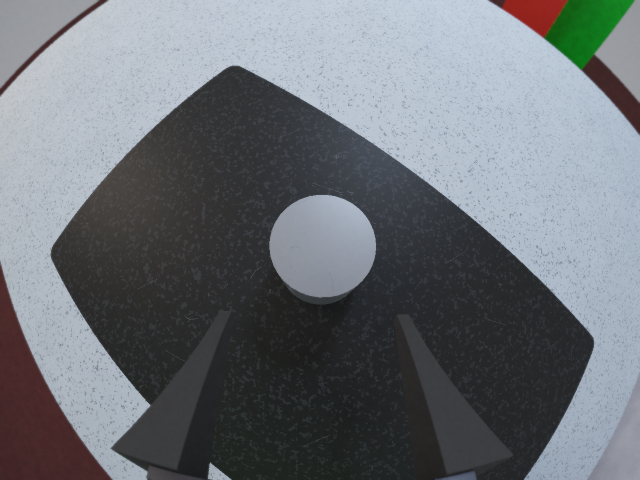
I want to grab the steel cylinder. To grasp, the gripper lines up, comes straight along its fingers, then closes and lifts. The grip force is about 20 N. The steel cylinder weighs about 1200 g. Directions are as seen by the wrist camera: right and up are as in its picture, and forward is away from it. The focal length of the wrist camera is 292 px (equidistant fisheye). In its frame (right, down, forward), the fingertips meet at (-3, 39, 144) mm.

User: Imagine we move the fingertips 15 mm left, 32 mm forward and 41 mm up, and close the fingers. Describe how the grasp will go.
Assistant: A finger hits the steel cylinder on the way in.

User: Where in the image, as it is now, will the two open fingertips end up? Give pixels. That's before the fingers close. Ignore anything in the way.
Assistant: (223, 236) and (358, 238)
